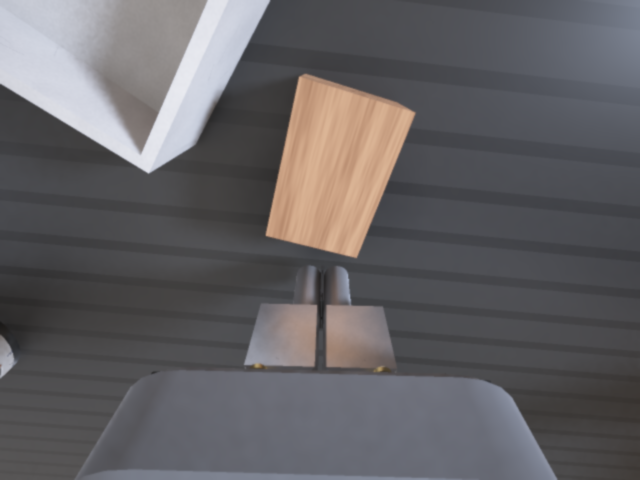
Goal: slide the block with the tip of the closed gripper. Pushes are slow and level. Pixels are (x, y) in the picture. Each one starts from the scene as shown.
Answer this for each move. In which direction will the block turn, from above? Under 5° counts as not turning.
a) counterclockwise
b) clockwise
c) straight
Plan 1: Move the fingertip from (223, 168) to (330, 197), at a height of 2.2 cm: a
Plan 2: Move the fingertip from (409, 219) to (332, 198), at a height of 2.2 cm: b
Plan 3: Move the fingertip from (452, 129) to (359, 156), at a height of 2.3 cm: a
